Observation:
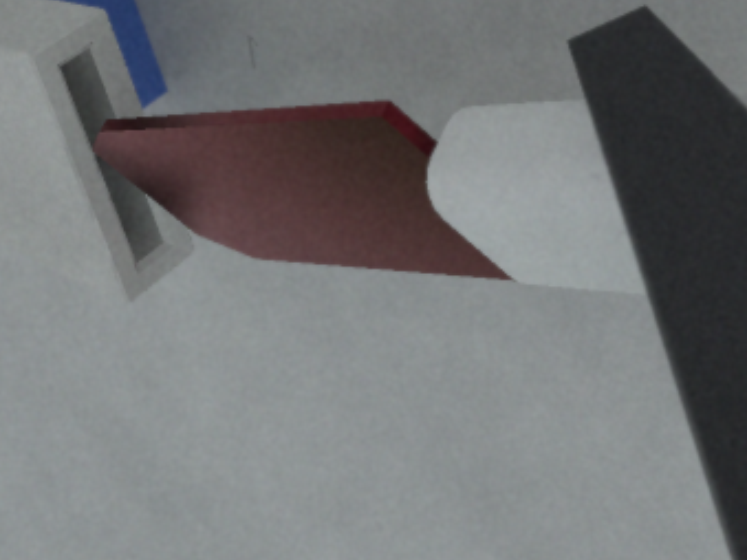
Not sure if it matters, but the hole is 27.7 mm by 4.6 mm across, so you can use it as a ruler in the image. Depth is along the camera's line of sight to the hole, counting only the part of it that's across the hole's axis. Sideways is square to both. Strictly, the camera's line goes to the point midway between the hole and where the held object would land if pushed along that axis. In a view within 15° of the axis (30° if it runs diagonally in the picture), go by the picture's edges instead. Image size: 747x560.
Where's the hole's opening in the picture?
(117, 158)
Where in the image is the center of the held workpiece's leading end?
(146, 189)
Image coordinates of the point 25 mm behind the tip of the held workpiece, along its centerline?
(270, 191)
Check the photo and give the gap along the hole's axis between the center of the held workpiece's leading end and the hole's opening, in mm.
5.1
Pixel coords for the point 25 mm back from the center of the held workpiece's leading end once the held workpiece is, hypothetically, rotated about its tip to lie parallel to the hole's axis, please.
(294, 241)
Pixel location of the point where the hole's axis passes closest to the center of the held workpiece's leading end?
(143, 166)
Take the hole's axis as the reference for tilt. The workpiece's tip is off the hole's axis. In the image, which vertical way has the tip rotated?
Down
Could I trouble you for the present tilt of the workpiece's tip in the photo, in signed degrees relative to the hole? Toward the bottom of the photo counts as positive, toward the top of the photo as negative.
+9°
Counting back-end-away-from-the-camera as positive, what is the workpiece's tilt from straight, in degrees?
-11 degrees
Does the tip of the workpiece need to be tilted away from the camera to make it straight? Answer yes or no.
no
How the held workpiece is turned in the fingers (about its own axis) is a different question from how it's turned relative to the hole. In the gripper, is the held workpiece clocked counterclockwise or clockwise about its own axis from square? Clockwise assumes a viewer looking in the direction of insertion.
Counterclockwise
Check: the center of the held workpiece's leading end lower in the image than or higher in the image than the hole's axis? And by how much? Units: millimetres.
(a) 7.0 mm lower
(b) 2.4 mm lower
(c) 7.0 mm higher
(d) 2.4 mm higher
b
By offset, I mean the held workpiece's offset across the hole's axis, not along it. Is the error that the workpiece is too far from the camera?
Yes
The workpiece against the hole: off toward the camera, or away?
away
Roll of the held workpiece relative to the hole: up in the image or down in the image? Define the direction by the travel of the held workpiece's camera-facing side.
Down
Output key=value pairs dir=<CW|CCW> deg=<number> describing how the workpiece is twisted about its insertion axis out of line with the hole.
dir=CCW deg=24
